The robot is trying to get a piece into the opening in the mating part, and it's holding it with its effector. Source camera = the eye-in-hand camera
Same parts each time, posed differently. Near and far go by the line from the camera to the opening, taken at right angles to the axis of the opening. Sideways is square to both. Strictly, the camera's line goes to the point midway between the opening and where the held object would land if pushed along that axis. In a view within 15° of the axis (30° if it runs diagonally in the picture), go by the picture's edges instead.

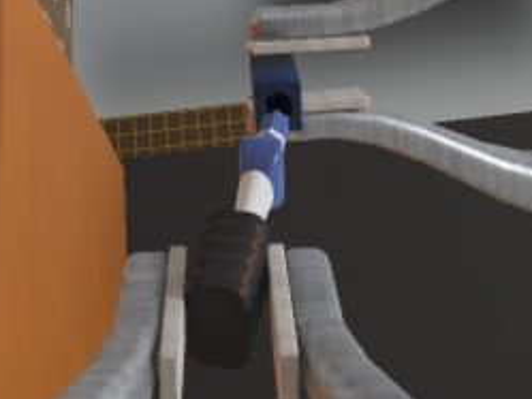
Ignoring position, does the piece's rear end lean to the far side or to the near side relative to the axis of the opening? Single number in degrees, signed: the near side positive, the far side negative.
-9.1

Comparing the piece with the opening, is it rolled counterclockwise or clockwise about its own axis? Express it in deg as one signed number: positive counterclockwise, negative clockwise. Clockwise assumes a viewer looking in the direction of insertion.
-1.4

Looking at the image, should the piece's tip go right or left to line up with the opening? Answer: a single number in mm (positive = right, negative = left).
1

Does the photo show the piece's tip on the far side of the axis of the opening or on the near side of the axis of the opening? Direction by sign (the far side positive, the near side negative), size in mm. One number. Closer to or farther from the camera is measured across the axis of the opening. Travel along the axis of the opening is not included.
-2

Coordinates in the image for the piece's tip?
(276, 122)

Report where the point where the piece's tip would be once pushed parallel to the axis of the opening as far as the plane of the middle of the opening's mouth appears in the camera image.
(272, 99)

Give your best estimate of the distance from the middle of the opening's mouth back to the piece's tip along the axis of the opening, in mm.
12

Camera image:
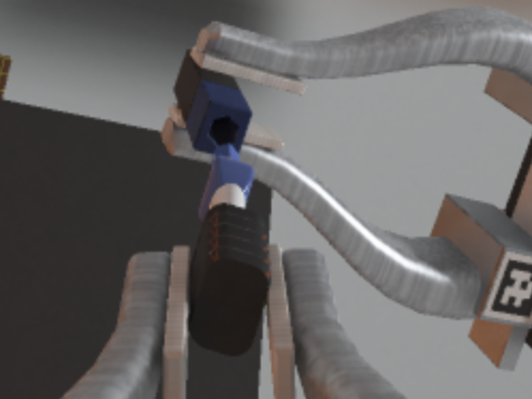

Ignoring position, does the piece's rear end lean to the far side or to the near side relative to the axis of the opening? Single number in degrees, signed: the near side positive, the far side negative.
6.8

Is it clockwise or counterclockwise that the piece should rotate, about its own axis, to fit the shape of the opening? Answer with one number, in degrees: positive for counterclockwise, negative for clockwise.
-2.0

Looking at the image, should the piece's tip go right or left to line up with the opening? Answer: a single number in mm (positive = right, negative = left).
1

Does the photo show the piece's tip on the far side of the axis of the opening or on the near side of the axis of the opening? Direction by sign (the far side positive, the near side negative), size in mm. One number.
2

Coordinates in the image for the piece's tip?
(225, 156)

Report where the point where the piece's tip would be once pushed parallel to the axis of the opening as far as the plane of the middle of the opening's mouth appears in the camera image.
(219, 142)

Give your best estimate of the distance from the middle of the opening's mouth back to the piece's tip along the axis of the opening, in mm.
6

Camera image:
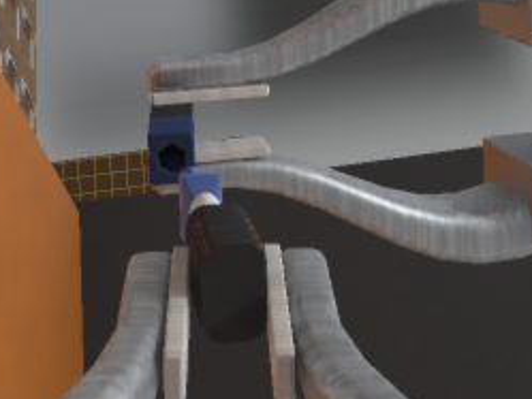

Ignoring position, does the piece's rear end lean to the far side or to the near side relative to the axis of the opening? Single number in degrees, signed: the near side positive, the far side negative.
4.8

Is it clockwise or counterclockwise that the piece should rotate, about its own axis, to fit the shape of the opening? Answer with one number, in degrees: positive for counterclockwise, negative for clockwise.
1.9

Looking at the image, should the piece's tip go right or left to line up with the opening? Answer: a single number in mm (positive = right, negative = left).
-3

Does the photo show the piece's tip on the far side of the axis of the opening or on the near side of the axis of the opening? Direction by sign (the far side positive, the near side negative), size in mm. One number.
-1

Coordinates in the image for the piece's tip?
(190, 180)

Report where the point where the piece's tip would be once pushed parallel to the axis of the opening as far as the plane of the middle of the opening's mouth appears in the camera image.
(189, 153)

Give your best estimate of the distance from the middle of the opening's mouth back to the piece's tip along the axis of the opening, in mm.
13

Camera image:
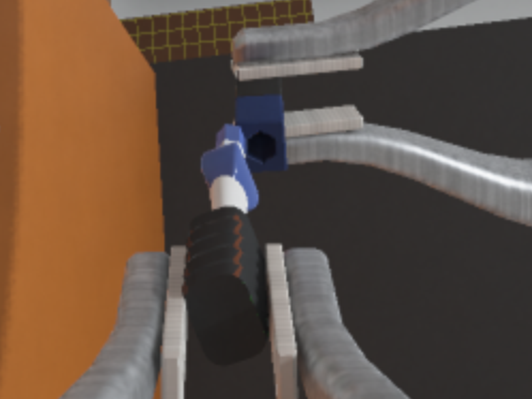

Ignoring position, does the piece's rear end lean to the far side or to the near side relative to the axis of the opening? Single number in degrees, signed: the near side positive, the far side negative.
0.0

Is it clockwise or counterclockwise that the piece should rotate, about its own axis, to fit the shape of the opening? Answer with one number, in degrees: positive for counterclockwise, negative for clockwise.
-17.1

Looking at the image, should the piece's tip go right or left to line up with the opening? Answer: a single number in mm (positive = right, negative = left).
5

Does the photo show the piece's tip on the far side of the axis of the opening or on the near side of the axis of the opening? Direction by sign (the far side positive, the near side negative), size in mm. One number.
-2

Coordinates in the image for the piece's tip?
(230, 136)

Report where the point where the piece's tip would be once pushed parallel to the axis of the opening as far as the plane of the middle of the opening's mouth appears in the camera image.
(230, 135)

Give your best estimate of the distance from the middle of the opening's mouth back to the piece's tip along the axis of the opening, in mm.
0

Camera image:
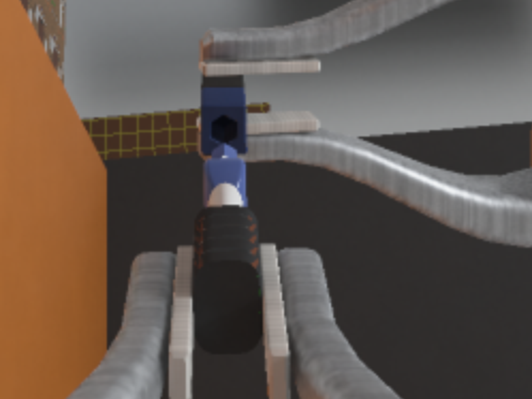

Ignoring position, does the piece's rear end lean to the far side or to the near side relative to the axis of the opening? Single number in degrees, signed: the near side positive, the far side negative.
0.0

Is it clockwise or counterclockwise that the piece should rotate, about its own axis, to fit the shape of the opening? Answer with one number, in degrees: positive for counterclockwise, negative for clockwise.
0.0

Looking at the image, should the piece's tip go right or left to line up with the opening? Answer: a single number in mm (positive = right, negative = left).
0

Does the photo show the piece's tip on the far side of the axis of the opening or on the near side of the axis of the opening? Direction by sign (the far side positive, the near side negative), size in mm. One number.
0

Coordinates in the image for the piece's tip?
(224, 156)

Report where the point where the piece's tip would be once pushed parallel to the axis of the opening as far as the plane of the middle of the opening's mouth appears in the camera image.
(223, 130)

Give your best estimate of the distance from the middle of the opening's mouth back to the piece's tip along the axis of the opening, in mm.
13
